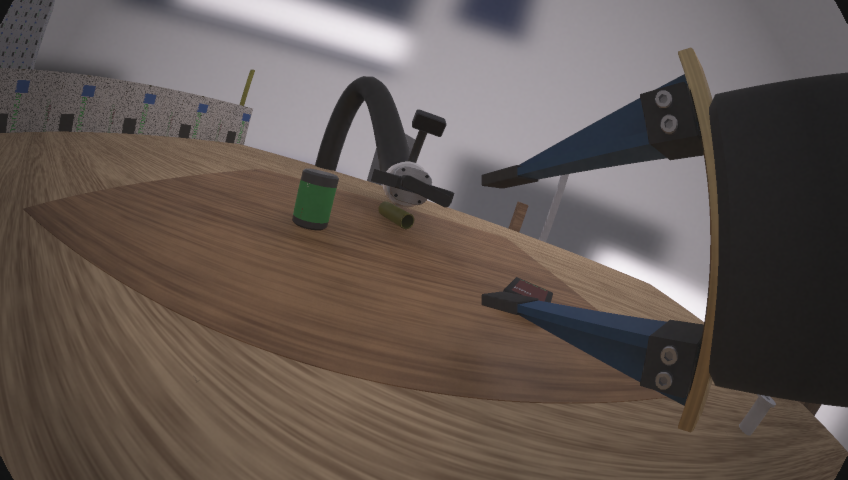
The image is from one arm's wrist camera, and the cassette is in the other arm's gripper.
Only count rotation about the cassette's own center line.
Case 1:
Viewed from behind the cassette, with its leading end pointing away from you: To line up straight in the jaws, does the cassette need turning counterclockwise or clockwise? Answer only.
Clockwise
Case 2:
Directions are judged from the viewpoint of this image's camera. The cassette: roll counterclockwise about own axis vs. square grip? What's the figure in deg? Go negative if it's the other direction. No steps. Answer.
-11
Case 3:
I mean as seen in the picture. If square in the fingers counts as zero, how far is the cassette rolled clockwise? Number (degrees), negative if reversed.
+11
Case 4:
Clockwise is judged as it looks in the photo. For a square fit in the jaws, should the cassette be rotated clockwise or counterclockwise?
Counterclockwise
